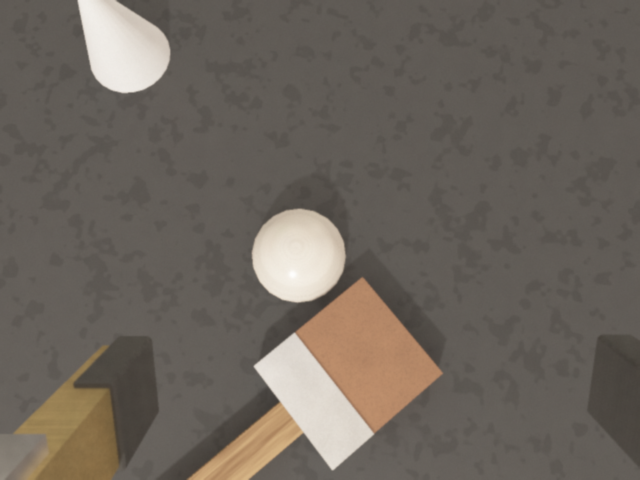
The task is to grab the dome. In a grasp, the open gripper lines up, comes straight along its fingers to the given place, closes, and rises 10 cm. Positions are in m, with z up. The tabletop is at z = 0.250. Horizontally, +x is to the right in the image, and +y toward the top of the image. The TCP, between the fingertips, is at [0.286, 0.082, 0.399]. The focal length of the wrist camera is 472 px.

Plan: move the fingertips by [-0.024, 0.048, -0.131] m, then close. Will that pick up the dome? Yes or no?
No

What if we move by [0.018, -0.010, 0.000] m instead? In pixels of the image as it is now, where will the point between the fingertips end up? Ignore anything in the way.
[455, 425]

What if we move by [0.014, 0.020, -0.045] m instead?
[401, 300]

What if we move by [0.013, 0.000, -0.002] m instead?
[429, 374]

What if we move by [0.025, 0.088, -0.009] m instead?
[452, 40]

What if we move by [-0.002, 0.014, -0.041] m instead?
[351, 318]

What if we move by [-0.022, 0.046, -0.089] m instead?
[298, 245]
